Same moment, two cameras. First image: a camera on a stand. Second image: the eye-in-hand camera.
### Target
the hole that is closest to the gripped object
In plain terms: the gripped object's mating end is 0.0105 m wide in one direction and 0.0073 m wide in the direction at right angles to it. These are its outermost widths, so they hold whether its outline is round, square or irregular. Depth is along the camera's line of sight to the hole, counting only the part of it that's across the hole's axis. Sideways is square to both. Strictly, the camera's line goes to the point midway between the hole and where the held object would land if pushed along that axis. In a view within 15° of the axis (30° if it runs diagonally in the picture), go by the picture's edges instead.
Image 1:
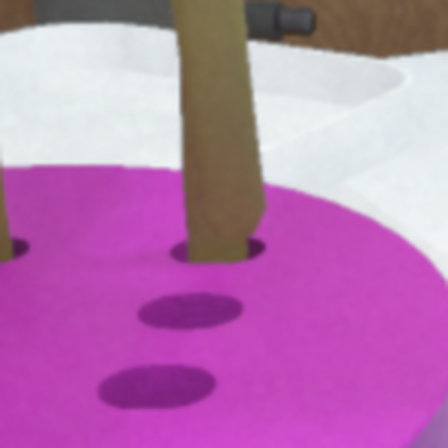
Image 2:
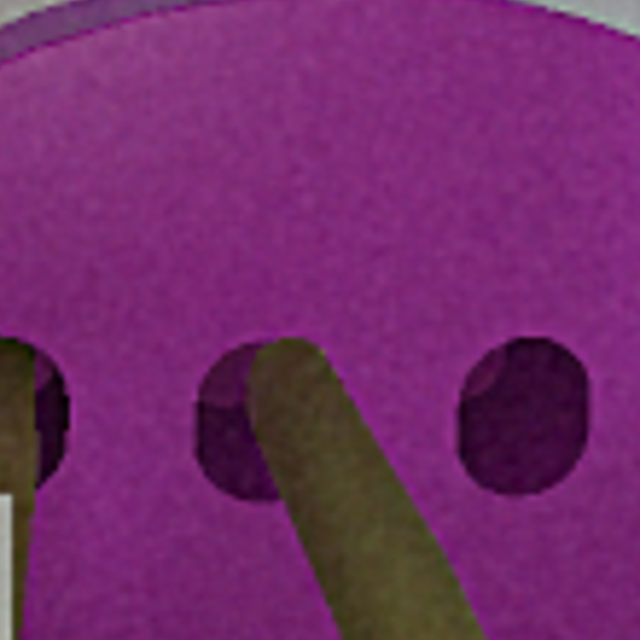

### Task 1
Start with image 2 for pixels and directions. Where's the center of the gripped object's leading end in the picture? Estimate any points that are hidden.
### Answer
[282, 378]
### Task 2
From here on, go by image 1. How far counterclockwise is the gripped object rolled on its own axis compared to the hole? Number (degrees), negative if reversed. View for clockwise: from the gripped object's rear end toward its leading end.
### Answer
+2
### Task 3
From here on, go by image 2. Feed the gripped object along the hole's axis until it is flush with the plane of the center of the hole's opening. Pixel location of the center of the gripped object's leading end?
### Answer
[264, 343]
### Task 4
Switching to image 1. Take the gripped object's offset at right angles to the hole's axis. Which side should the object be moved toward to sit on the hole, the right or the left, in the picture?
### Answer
left
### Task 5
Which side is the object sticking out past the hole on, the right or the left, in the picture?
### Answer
right
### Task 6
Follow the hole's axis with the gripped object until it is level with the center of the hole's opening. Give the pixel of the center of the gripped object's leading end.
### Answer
[241, 309]
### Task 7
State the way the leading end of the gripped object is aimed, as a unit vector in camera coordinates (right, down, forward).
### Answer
[0.09, 0.93, 0.34]
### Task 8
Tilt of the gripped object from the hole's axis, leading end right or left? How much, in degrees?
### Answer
3 deg right
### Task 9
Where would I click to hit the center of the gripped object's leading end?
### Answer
[236, 232]
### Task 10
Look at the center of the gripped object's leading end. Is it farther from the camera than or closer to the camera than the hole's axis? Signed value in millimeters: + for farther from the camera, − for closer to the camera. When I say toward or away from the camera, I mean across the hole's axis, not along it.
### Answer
-1.2
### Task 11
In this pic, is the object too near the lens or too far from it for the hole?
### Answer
Too near
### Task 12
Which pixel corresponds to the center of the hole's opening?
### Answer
[190, 310]
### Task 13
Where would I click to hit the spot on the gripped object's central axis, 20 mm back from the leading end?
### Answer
[220, 110]
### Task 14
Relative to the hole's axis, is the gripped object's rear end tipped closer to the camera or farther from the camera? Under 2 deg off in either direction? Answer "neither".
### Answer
neither
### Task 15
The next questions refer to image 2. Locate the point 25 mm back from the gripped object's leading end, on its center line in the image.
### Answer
[331, 476]
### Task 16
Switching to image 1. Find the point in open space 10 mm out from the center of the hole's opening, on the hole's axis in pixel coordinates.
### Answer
[185, 252]
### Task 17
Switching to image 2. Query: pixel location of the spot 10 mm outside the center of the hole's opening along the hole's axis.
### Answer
[278, 453]
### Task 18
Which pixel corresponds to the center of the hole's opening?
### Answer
[265, 422]
